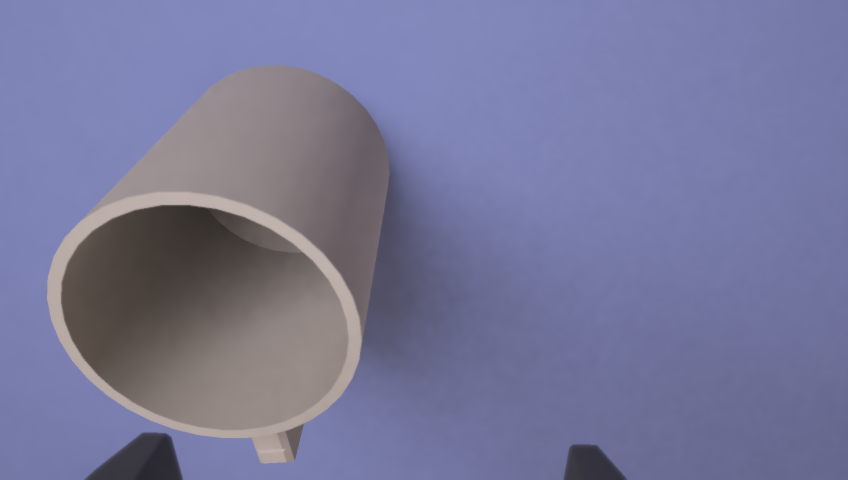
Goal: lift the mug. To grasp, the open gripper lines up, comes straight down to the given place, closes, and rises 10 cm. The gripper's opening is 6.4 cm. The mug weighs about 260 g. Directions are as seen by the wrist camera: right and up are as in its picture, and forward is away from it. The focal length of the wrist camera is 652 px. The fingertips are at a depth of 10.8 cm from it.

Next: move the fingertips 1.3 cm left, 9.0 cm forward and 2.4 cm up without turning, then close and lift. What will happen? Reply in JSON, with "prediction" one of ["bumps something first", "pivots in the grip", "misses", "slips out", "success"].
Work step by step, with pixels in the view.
Open fingertips: (248, 281) and (458, 286)
Their height above the table: 7.7 cm
Way in: clear.
The fingers overlap it by 2.6 cm from their tips.
Width at the pads: 0.5 cm
Once gripped, the pads press on it about 5° from head-on.
Weight: about 260 g
Center of mass: (264, 236), 3.9 cm horizontally from the middle of where it's gripped
The pads can hold that.
Answer: {"prediction": "success"}
